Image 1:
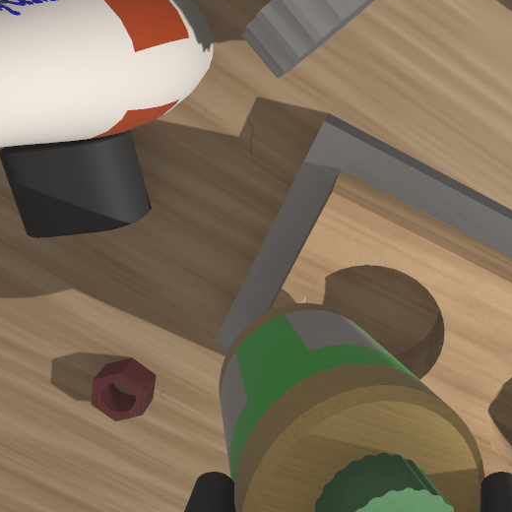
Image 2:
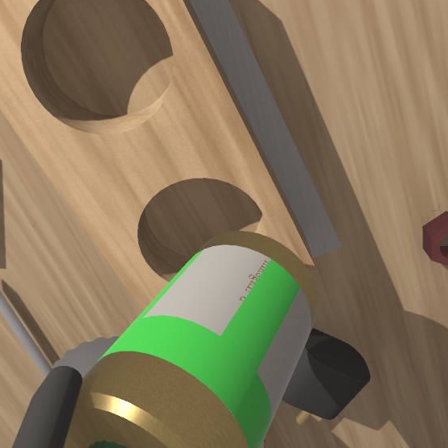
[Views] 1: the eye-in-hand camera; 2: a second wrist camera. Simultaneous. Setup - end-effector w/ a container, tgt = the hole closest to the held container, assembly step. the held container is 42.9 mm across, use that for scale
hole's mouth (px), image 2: x=202, y=237
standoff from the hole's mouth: 17.9 mm
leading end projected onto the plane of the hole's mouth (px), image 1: x=308, y=342

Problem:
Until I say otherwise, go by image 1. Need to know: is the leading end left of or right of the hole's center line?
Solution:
left

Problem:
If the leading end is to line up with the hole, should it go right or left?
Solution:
right

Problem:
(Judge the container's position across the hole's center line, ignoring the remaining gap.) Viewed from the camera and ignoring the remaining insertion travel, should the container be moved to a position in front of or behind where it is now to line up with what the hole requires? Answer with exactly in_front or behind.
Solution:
in_front
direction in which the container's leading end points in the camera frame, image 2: [0.45, -0.43, 0.78]
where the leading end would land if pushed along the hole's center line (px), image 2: x=251, y=256
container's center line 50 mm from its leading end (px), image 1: x=341, y=455
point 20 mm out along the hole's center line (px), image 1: x=365, y=371

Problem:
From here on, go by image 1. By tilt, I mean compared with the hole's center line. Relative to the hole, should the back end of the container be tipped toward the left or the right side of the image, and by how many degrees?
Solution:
Toward the left side, 16 degrees

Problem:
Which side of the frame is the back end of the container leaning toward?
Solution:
Right
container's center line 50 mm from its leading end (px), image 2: x=181, y=398
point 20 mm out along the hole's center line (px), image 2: x=200, y=269
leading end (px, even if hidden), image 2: x=255, y=286
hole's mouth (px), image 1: x=369, y=333

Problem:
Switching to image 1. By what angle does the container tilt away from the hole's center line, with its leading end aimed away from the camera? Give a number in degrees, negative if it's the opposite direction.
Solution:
20
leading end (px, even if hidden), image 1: x=298, y=377

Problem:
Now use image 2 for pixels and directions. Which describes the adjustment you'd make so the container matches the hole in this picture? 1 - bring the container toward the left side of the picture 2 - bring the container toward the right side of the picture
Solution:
1

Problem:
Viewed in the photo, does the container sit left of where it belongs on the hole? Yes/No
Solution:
No
